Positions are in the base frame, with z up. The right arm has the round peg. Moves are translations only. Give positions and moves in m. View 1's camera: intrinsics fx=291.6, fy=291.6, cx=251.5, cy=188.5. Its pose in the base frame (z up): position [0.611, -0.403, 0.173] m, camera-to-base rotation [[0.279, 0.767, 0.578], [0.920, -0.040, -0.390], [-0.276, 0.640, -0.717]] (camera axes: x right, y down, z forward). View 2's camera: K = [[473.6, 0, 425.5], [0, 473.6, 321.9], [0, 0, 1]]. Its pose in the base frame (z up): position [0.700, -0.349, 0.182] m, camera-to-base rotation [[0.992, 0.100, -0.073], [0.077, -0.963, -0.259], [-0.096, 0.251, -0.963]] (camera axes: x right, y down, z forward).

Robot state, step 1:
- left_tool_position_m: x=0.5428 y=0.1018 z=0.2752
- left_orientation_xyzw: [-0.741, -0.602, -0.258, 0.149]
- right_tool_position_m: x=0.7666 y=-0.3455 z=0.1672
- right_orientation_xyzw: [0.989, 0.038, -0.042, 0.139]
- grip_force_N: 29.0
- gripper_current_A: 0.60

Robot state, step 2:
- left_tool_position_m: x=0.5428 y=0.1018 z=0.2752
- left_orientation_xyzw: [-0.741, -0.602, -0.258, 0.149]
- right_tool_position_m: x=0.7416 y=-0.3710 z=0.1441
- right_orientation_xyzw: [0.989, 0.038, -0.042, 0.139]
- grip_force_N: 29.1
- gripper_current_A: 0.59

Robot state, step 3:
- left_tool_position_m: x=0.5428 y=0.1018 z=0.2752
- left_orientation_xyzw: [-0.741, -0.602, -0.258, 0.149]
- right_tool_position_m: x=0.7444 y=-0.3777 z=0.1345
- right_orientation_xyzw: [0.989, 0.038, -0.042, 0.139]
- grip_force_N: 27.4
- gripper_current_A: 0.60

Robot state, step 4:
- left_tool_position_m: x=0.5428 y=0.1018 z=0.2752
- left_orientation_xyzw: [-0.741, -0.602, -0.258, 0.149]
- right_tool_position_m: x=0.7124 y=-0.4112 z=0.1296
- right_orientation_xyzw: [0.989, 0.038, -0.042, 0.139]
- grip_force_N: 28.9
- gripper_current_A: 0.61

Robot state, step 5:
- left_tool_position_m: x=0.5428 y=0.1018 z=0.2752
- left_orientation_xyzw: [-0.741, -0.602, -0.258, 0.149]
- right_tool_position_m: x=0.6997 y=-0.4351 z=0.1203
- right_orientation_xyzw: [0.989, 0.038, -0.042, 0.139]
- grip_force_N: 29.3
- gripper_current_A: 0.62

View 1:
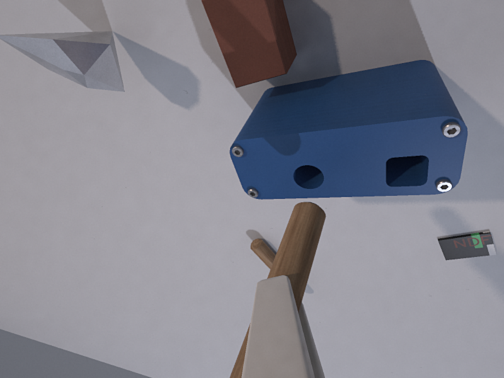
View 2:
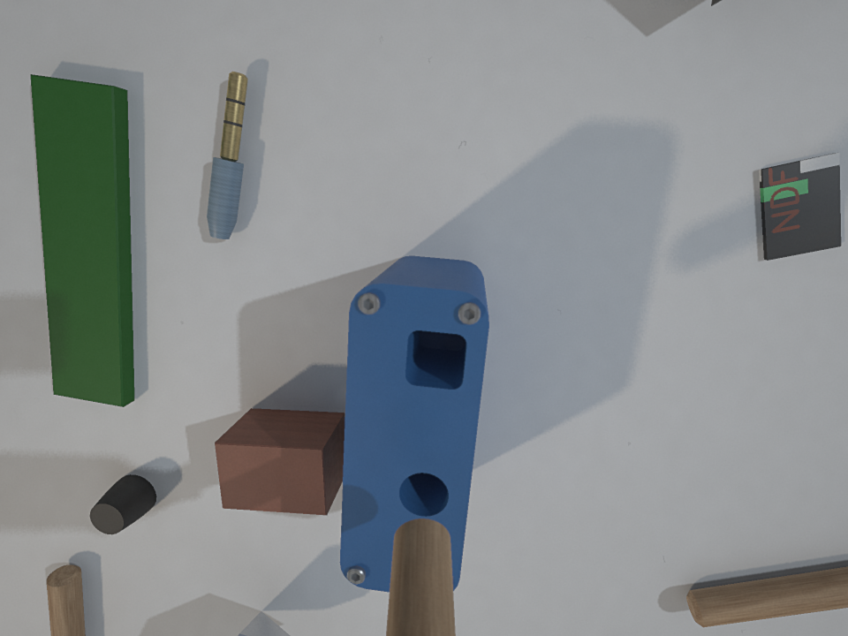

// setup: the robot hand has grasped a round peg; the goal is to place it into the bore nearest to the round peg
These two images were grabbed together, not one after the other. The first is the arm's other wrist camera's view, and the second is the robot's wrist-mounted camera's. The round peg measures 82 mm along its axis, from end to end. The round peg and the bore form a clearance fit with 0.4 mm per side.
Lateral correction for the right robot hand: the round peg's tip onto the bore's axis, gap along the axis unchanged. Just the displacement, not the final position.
x=-0.0014 y=-0.0035 z=0.0000
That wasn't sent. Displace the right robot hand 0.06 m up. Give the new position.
x=0.6997 y=-0.4351 z=0.1803
